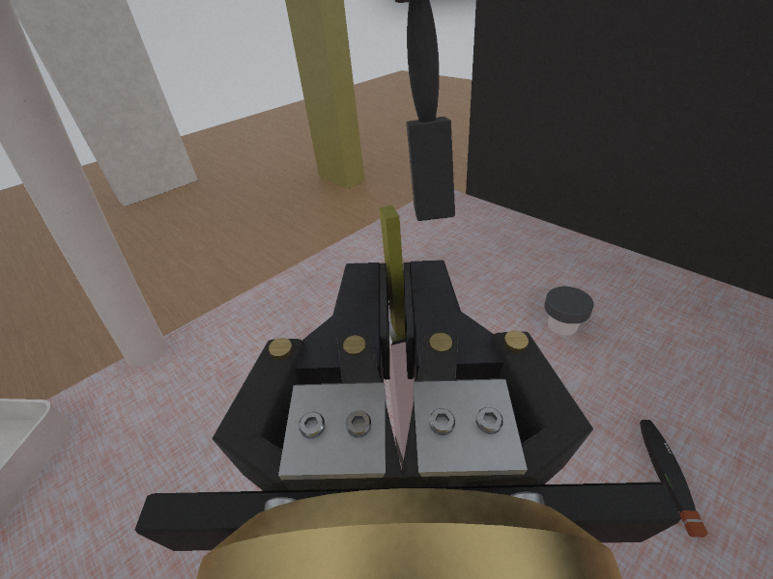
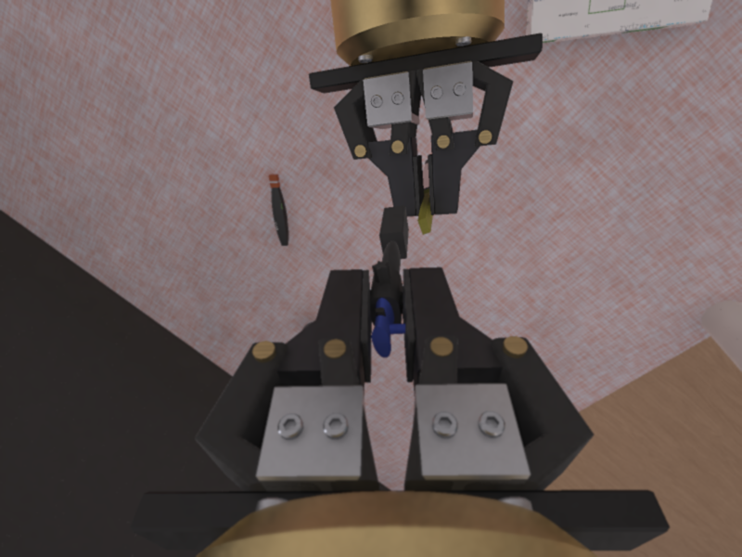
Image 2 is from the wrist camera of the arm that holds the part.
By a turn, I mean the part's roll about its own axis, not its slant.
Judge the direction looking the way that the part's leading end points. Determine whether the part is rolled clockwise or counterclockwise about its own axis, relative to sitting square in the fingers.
counterclockwise
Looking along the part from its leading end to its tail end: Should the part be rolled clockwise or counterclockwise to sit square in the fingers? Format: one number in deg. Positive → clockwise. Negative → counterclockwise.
-8
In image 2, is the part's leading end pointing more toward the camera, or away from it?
away
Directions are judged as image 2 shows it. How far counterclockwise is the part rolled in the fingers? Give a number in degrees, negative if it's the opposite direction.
8
